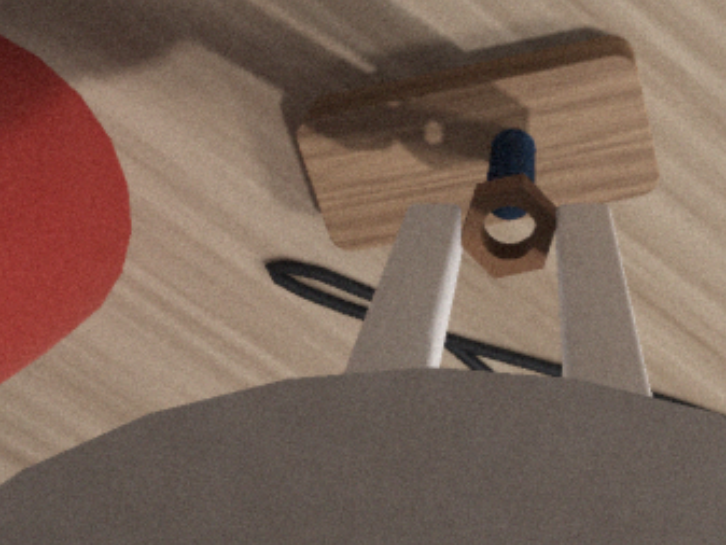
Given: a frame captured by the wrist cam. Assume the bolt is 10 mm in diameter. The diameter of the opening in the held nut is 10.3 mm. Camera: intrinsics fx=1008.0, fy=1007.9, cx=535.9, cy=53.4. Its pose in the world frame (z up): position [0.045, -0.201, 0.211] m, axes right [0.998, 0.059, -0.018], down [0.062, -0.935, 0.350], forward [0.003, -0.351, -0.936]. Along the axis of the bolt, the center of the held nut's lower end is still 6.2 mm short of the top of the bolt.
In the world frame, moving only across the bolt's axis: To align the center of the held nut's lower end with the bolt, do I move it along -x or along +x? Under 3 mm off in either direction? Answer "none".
none

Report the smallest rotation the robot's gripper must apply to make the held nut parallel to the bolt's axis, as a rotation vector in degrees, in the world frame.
[11, 0, 0]

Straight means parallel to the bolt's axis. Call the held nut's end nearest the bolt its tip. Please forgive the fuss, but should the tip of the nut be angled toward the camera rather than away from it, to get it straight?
Yes

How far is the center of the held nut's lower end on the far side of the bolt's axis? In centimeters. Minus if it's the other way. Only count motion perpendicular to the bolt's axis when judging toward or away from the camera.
0.0

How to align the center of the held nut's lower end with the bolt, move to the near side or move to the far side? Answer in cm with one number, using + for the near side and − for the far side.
0.0

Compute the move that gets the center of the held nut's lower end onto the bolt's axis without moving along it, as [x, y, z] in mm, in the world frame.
[-0.5, 0.4, 0.0]

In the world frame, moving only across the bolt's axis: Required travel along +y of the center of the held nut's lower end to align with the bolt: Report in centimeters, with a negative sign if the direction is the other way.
0.0

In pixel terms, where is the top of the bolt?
(509, 199)

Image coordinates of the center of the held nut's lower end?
(509, 217)

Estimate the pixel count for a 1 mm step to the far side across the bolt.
4.5

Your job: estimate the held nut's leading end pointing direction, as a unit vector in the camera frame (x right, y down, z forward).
[0.00, -0.17, 0.99]

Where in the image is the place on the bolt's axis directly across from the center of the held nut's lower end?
(507, 215)

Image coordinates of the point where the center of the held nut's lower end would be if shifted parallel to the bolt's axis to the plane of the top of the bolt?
(511, 201)

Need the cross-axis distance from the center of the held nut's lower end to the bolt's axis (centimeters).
0.1 cm
